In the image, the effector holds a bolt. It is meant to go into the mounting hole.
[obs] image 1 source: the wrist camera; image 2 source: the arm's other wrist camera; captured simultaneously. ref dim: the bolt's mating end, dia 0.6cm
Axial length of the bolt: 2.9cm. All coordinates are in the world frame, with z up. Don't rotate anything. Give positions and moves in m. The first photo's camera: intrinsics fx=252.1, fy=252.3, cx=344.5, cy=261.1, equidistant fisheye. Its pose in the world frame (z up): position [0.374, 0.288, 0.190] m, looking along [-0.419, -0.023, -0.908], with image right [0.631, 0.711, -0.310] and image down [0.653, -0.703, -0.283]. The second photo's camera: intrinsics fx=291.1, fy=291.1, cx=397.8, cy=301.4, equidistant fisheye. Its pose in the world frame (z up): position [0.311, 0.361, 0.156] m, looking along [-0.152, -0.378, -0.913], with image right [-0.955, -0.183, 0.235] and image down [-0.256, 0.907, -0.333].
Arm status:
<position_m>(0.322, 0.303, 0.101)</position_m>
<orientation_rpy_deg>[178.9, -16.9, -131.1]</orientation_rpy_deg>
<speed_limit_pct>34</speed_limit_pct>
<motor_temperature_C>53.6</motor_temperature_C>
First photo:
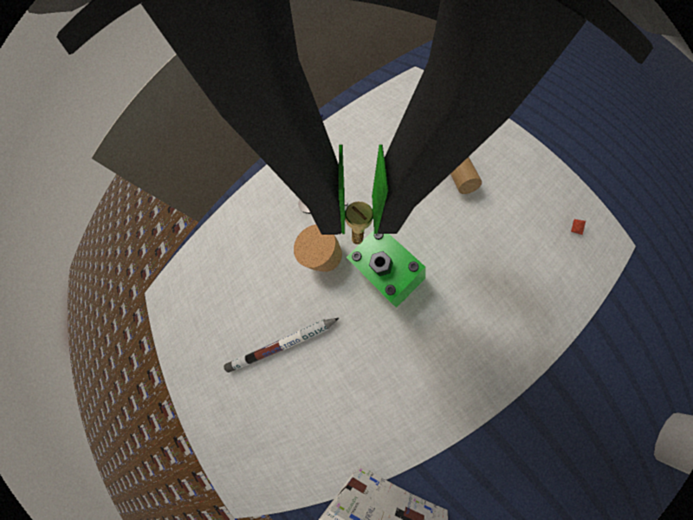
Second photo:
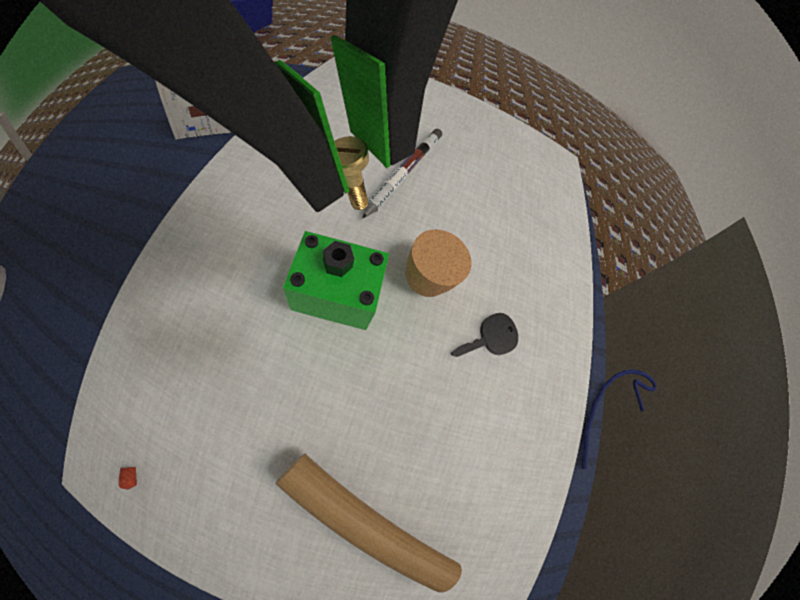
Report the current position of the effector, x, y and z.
(0.322, 0.303, 0.101)

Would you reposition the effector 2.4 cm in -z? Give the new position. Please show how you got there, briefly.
Now at (0.322, 0.303, 0.101)
Move by (0.000, 0.000, -0.024)
x: 0.322 + 0.000 = 0.322
y: 0.303 + 0.000 = 0.303
z: 0.101 - 0.024 = 0.077
Answer: (0.322, 0.303, 0.077)

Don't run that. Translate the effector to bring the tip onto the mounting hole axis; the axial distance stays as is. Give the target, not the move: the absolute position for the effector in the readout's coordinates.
(0.327, 0.305, 0.101)
